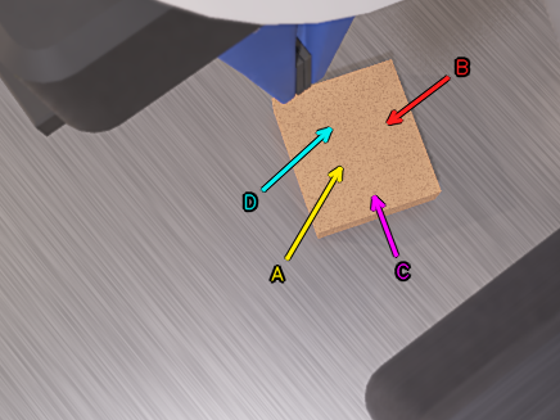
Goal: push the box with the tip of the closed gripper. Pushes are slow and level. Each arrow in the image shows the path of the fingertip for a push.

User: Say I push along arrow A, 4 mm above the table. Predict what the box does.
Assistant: It slides, and turns counterclockwise by about 15° (seen from above).
